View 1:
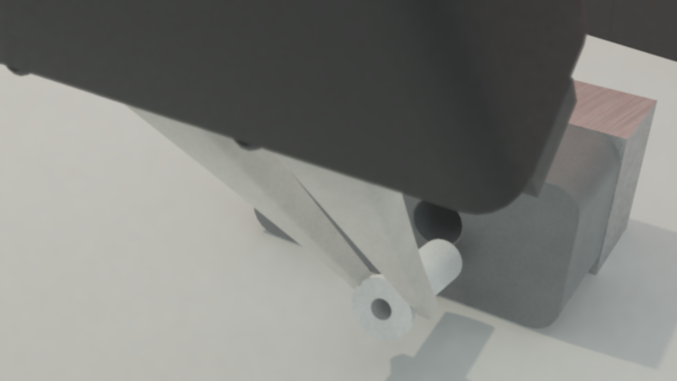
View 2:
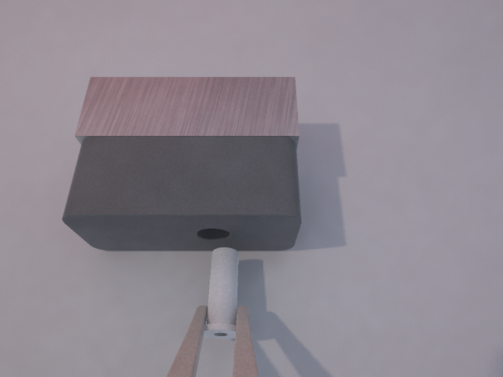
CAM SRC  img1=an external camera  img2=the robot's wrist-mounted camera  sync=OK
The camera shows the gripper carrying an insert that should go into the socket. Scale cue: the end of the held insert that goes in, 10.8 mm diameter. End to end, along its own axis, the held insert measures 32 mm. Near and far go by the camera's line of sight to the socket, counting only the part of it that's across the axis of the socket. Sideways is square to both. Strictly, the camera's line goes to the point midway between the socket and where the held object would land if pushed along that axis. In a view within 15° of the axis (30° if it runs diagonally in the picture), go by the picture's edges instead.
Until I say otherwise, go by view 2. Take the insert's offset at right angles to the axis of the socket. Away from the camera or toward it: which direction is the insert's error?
Away from the camera.
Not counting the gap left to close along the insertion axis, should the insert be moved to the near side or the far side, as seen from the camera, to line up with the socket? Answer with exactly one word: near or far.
near
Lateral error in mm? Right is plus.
5 mm
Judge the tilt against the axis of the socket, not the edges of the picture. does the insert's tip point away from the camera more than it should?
yes
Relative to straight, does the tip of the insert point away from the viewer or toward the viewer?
away
